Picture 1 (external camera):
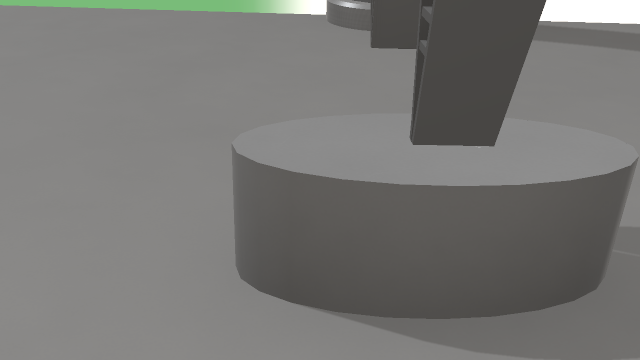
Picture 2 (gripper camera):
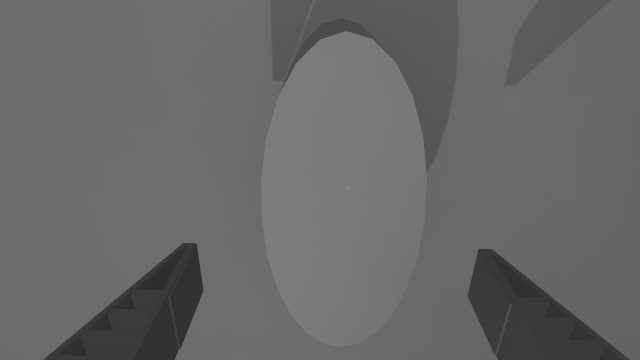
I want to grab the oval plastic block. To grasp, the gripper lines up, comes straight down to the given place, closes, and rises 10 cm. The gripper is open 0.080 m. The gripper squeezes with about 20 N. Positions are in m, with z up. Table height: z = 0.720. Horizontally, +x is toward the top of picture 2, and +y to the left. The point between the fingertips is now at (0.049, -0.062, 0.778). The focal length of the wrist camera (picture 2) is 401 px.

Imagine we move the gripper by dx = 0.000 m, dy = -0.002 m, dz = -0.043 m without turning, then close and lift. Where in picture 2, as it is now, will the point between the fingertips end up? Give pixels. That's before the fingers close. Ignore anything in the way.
(339, 199)

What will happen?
It's held firmly, and lifts cleanly.
